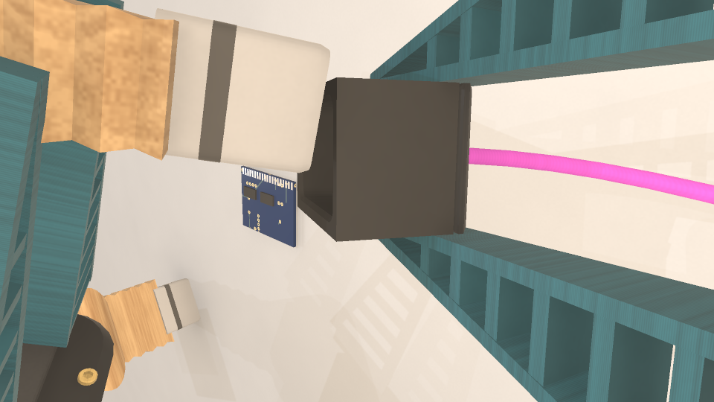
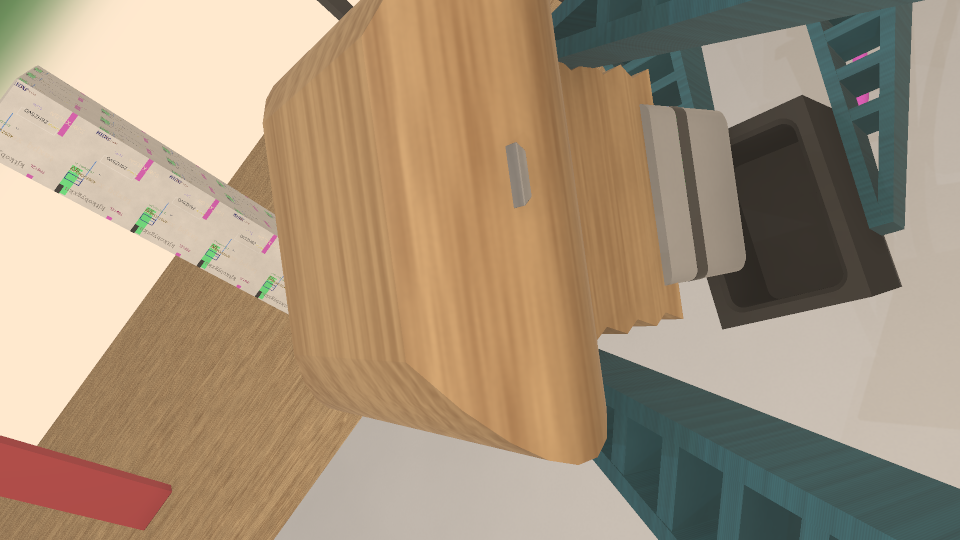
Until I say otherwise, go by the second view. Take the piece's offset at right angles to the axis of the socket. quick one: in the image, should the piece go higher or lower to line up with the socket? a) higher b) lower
b
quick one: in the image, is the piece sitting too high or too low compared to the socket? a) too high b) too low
a
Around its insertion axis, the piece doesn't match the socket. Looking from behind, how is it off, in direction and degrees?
Clockwise by 10°
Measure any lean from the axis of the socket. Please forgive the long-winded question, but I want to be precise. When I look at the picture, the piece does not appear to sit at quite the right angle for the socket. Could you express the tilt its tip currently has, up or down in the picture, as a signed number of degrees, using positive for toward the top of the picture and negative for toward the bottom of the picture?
+4°
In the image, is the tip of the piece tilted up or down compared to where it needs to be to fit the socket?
up
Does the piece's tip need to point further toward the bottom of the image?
Yes
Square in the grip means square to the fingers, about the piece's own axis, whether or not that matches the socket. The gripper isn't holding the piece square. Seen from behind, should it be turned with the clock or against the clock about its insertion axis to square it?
It should be turned with the clock.
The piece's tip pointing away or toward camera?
toward
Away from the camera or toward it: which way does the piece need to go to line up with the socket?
toward
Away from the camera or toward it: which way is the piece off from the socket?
away
